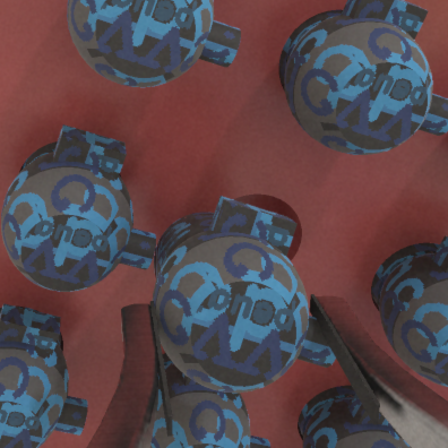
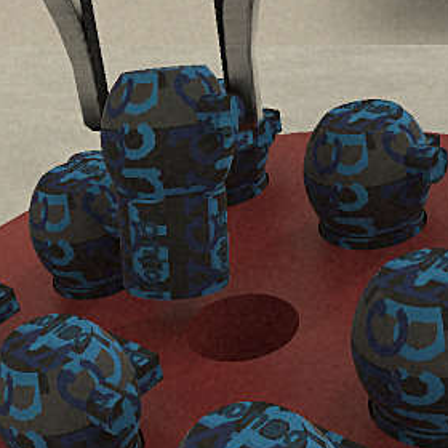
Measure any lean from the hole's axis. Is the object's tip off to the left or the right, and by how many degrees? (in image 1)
The left, 5°

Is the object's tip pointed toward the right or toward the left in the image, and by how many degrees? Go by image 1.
Toward the left, 5°

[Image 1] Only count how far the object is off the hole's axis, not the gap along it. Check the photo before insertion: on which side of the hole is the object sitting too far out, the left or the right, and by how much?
The left, 15.5 mm

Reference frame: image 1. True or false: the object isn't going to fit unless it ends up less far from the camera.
False

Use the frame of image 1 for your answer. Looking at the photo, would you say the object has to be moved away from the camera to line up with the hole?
Yes

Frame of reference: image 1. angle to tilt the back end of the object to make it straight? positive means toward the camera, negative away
-18°

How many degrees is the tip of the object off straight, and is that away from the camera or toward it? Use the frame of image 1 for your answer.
18°, away from the camera
